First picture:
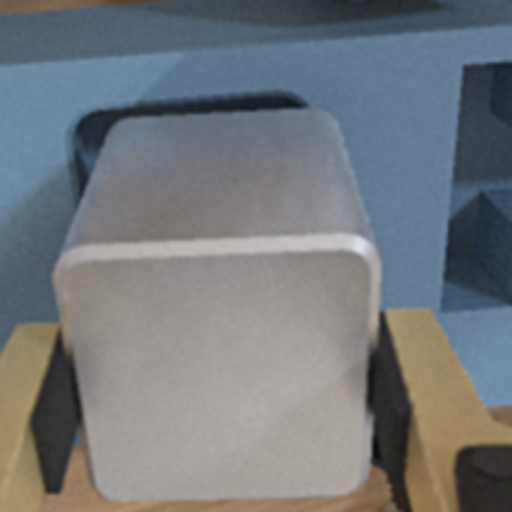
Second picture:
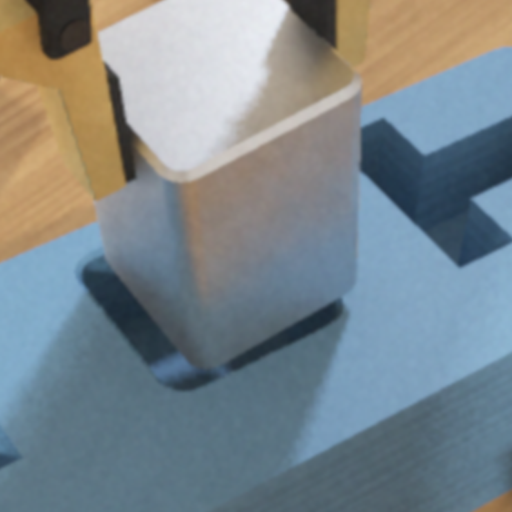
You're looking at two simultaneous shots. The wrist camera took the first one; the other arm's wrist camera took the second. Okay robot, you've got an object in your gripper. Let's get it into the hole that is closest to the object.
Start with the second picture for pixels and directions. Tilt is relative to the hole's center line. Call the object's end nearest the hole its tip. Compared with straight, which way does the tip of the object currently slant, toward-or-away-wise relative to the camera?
Away from the camera
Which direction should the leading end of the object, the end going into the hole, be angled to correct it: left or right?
left
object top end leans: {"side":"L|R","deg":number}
{"side":"L","deg":4}
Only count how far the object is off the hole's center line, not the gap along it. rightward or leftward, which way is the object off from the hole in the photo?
rightward
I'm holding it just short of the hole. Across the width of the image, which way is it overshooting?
To the right.
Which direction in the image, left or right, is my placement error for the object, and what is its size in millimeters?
Right, 4.0 mm
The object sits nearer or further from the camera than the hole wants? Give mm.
Further, 2.5 mm.
